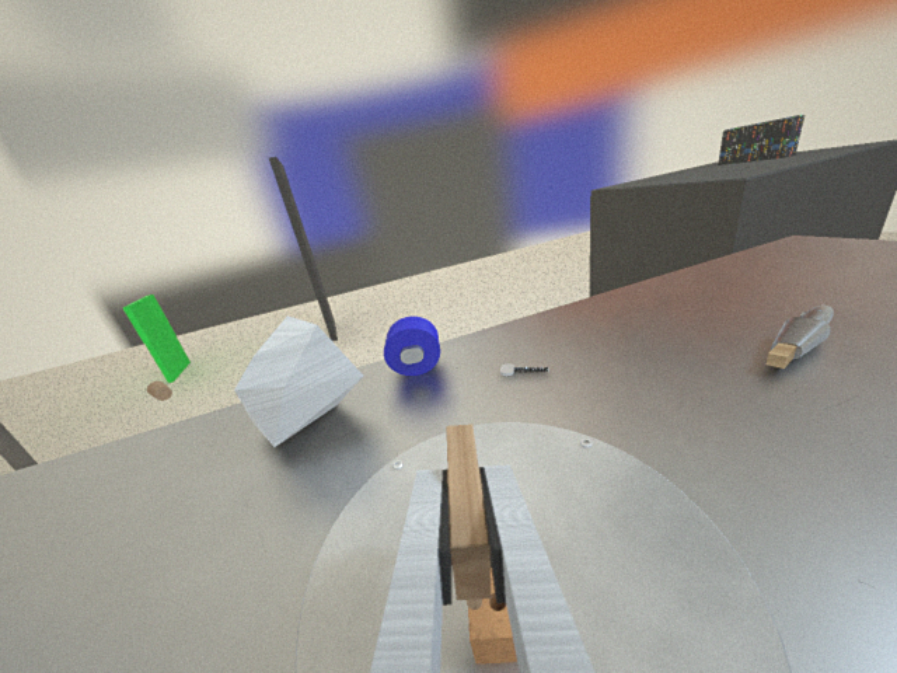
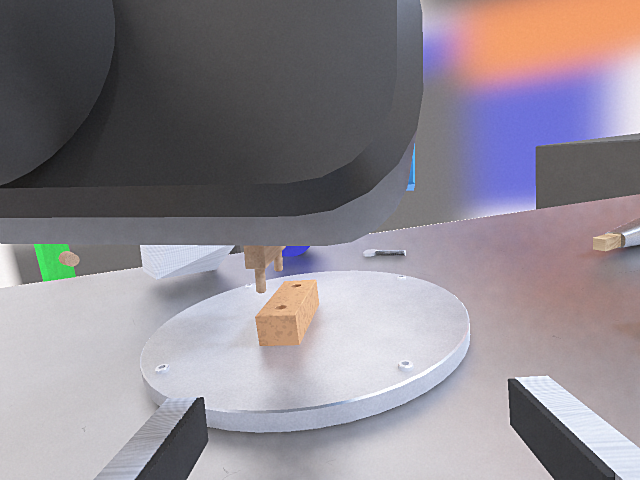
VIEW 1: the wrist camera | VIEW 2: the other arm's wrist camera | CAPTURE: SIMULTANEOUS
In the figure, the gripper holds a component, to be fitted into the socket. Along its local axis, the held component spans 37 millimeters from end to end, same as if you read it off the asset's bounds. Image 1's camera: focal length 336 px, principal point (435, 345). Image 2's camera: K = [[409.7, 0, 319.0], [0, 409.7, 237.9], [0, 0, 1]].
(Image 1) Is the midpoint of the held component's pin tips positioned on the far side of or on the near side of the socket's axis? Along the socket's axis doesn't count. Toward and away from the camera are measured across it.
Near side
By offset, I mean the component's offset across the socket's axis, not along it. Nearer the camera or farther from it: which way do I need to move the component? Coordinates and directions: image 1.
Farther from it.
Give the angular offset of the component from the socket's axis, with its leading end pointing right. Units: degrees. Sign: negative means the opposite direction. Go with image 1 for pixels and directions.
-5
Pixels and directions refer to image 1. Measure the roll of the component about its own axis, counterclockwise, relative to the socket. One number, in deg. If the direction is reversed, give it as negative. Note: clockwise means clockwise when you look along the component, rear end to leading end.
1
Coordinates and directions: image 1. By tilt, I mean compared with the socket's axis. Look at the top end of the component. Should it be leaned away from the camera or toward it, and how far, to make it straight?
Away from the camera, 2 degrees
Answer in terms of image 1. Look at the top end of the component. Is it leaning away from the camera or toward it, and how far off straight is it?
Toward the camera, 2 degrees
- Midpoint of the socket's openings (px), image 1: (491, 552)
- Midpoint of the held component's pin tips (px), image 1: (469, 549)
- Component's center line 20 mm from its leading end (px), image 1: (466, 510)
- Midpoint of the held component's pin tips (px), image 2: (270, 280)
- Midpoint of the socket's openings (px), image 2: (288, 295)
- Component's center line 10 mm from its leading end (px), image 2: (269, 261)
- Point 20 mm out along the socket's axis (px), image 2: (283, 258)
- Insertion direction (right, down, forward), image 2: [0.12, 0.97, 0.20]
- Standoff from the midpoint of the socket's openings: 10.4 mm
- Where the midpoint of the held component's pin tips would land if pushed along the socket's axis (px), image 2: (273, 299)
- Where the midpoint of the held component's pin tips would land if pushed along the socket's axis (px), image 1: (473, 567)
